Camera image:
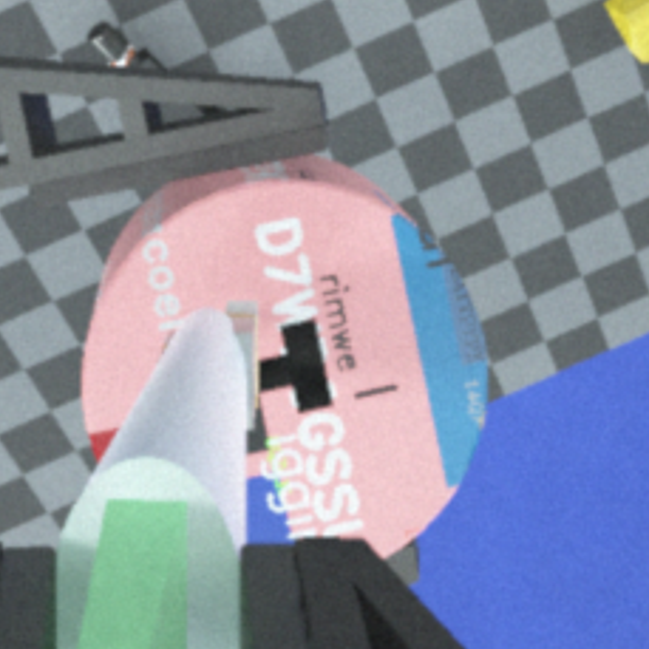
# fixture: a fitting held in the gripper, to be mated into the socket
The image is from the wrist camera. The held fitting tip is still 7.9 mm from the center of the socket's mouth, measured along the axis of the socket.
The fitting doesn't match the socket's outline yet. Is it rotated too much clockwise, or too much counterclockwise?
It's rotated too much clockwise.
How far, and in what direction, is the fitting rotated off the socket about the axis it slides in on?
12 degrees clockwise
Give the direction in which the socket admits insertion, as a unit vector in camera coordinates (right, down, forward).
[-0.04, -0.01, 1.00]
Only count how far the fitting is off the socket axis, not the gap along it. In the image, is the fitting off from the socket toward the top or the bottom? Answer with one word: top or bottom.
top
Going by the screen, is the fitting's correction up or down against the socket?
The correction is down on the screen.
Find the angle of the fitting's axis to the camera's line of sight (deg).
15 degrees
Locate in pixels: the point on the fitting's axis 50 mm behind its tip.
(137, 647)
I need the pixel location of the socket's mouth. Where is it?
(280, 371)
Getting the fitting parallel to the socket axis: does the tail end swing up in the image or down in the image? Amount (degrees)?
up, 1 degree
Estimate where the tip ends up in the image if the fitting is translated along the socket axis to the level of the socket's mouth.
(211, 319)
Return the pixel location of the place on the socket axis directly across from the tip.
(288, 399)
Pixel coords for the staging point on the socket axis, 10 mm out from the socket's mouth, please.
(290, 407)
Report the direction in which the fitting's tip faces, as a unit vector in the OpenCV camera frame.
[0.04, -0.02, 1.00]
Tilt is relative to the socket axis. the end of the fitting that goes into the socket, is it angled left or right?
right
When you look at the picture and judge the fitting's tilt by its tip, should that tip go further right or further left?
The tip should go further left.
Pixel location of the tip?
(213, 343)
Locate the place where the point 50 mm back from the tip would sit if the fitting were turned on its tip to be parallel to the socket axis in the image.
(246, 635)
